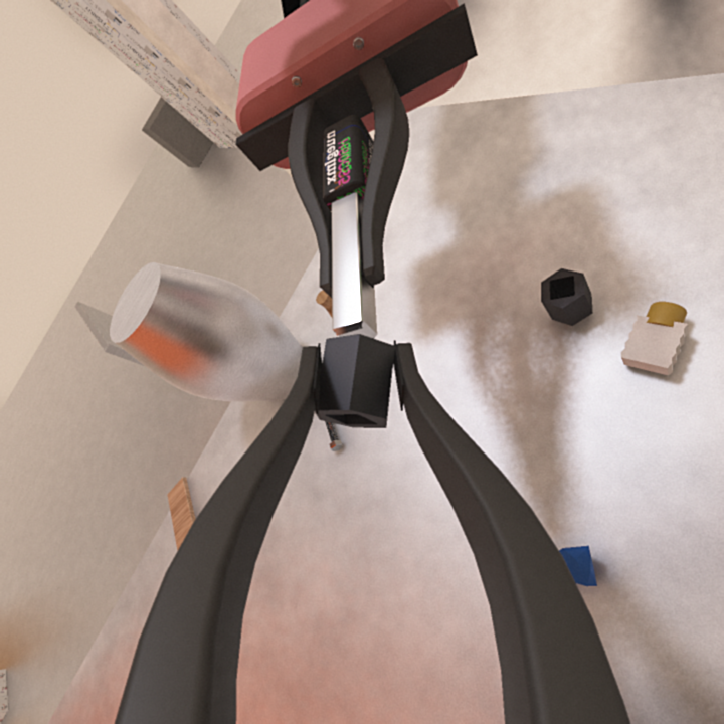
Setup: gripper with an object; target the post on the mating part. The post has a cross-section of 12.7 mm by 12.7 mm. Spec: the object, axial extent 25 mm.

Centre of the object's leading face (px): (361, 349)
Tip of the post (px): (355, 337)
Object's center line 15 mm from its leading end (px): (355, 391)
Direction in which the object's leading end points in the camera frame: [0.12, -0.93, 0.34]
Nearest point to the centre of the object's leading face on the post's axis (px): (356, 358)
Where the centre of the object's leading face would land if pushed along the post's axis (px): (360, 327)
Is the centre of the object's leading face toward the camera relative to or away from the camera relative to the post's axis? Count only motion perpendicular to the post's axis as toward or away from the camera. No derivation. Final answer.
Toward
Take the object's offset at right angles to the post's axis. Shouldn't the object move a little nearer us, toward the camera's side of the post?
No
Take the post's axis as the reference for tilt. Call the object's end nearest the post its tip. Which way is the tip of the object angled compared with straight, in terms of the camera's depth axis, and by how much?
Toward the camera, 5°
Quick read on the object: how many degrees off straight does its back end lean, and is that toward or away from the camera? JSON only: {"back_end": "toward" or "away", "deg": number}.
{"back_end": "away", "deg": 5}
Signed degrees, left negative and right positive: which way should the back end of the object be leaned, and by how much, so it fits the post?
+9°
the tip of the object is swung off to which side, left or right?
right
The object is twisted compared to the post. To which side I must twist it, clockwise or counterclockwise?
Clockwise
